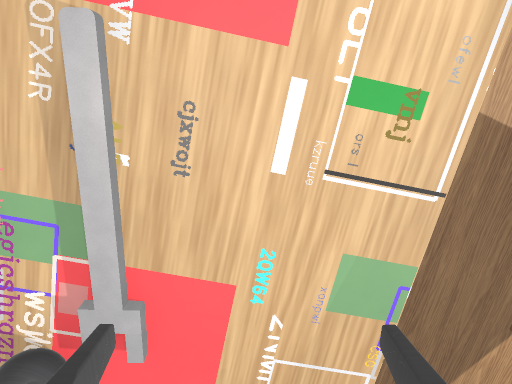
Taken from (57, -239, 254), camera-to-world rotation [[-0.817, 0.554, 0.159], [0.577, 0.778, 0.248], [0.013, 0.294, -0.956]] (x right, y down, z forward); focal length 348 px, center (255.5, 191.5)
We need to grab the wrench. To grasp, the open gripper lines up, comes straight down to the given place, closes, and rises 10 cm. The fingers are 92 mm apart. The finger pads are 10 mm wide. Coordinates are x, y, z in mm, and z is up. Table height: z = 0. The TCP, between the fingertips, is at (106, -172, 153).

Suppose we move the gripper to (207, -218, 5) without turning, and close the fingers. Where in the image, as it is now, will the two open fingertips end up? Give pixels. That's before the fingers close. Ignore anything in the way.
(48, 225) and (168, 226)

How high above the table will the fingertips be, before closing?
5 mm

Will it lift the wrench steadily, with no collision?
Yes
